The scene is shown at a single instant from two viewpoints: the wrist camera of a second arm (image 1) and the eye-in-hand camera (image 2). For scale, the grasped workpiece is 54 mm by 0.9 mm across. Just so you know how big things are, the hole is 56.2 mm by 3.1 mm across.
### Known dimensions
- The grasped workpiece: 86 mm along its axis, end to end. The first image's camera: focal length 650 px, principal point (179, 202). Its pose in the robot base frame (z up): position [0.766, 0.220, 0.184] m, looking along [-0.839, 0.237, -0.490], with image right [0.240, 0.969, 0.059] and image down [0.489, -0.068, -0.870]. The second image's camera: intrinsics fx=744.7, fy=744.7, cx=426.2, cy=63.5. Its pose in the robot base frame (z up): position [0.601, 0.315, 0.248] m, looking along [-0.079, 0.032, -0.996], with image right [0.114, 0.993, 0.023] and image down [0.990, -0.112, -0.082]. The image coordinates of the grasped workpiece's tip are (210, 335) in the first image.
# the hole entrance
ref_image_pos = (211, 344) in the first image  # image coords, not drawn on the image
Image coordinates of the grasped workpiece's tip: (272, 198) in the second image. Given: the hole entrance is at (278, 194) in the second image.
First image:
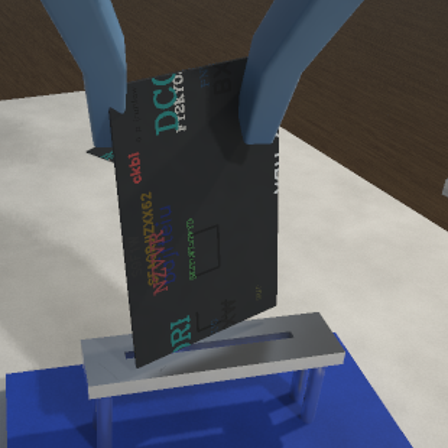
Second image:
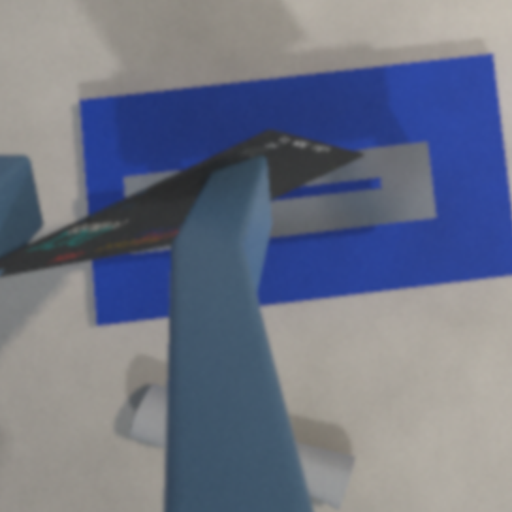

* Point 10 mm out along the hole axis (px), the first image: (214, 320)
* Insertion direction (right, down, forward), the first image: [-0.06, 0.87, 0.49]
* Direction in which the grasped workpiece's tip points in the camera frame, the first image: [0.06, 0.90, 0.43]
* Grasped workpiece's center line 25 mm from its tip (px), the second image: (241, 200)
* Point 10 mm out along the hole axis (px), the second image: (271, 198)
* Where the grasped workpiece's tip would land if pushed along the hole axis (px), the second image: (275, 196)
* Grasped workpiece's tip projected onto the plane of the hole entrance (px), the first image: (209, 345)
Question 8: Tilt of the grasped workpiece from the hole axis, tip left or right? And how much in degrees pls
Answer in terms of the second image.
6 deg right
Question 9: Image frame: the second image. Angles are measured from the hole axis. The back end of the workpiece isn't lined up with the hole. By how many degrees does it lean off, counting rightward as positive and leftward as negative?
-6°
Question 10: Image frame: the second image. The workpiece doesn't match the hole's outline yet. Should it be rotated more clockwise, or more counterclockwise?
It should be rotated more clockwise.
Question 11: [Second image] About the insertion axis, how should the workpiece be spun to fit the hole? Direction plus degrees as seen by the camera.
CW 19°
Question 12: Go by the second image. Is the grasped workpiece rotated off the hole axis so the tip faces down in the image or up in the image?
Down
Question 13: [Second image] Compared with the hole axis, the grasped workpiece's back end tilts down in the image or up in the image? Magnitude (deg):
5 deg up
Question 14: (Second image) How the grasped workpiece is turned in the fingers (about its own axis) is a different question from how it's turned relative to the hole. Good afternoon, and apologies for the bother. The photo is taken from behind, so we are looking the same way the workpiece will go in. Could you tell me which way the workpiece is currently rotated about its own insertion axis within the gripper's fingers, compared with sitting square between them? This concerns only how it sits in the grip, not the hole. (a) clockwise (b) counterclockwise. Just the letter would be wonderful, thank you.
b
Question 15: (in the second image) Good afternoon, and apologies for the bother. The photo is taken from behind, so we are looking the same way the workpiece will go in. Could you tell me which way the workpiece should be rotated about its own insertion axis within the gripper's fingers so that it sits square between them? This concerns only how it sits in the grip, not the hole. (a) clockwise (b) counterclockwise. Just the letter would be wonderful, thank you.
a
